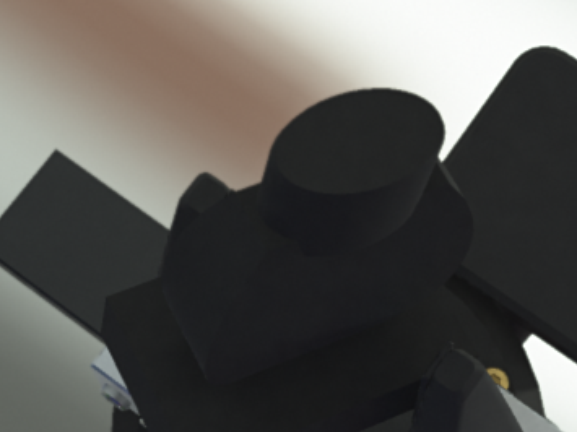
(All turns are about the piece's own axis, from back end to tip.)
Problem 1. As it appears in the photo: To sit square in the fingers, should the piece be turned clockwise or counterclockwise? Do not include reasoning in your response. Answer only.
counterclockwise
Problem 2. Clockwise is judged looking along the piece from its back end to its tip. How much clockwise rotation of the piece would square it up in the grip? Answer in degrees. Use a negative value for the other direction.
27
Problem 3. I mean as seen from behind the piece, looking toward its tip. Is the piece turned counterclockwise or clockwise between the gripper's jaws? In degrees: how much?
27° counterclockwise
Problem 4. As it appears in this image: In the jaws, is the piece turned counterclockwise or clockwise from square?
clockwise
